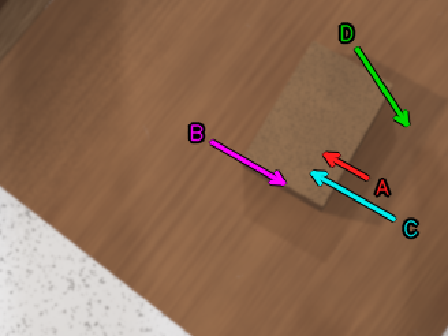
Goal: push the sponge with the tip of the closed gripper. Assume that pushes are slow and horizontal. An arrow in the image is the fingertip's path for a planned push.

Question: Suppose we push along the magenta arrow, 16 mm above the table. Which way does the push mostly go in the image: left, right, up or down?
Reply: right

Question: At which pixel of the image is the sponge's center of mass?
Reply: (317, 126)

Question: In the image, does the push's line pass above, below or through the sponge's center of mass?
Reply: Below it

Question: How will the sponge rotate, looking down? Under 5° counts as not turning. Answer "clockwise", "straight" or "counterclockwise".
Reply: counterclockwise
